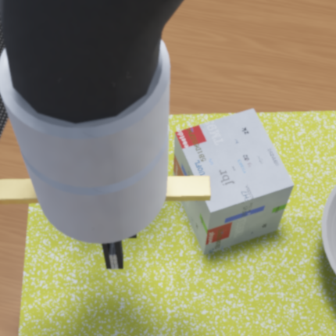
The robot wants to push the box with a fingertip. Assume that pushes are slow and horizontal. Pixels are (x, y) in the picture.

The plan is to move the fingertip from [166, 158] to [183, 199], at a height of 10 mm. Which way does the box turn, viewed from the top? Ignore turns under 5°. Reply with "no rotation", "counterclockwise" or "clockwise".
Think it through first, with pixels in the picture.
In the picture, it goes mostly down.
The center of mass is at [228, 183]. Projected to the push's height, it's at [224, 200].
The push's line passes left of the center of mass.
Pushing down, left of the center of mass, turns it counterclockwise.
Answer: counterclockwise
